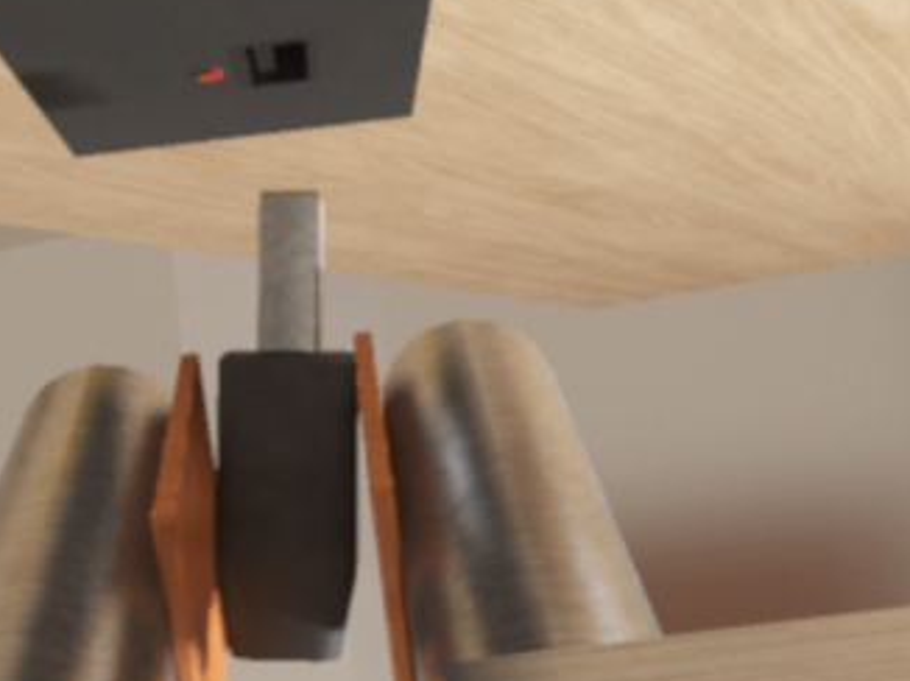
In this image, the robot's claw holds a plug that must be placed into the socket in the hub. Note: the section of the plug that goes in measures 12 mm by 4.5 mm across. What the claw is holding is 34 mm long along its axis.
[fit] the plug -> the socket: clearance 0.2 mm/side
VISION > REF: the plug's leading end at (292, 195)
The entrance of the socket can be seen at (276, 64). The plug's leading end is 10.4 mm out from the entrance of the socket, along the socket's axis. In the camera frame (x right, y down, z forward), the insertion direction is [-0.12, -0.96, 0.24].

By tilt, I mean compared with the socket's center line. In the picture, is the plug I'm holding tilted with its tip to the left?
No

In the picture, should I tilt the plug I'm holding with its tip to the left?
Yes

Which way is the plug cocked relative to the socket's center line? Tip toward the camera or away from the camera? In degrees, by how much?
7 deg toward

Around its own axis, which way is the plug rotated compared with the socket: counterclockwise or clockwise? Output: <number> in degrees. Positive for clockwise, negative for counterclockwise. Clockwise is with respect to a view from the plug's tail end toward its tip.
-1
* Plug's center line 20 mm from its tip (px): (289, 458)
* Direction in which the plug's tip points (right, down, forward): [0.01, -0.99, 0.12]
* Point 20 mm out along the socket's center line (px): (306, 317)
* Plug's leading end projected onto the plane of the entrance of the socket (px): (277, 66)
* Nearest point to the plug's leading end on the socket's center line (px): (292, 194)
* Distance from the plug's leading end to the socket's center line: 0.7 mm
